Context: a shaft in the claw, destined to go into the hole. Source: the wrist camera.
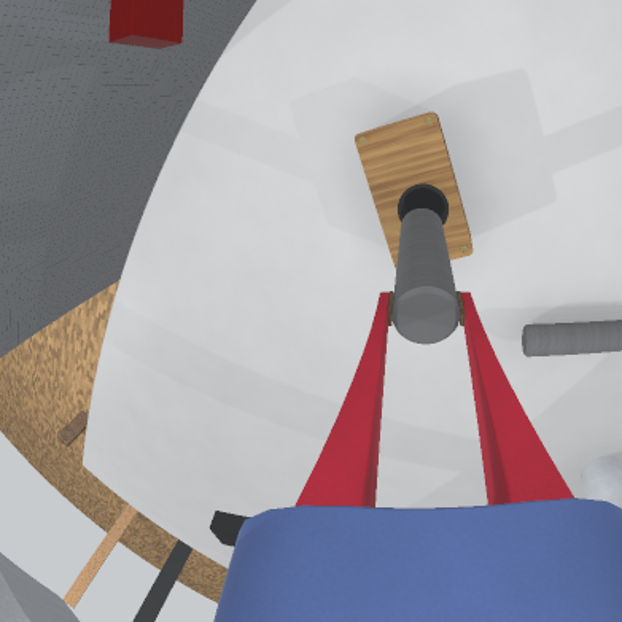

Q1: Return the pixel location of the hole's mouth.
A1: (423, 210)
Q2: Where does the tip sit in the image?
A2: (421, 227)
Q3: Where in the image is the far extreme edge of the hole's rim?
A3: (417, 230)
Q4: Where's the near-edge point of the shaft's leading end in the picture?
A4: (426, 210)
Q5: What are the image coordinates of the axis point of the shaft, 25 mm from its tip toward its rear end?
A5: (422, 241)
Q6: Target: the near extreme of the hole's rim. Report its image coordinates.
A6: (428, 188)
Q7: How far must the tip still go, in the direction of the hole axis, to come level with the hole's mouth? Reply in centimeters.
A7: Can't tell exactly when looking along the axis: about 0.3 to 3 cm. A side view would settle it.
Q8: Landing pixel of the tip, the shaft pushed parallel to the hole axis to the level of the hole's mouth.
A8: (422, 224)
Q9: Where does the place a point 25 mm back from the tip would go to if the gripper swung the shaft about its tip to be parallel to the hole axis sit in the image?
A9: (418, 239)
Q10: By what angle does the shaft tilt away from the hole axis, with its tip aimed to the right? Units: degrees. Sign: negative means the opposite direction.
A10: -5
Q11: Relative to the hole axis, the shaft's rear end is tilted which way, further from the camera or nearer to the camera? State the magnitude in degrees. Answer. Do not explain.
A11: 1° further
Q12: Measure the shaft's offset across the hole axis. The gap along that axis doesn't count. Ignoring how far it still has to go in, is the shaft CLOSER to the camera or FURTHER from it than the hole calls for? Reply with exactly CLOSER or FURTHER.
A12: FURTHER
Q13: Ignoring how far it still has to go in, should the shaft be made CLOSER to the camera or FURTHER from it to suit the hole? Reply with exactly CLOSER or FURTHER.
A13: CLOSER
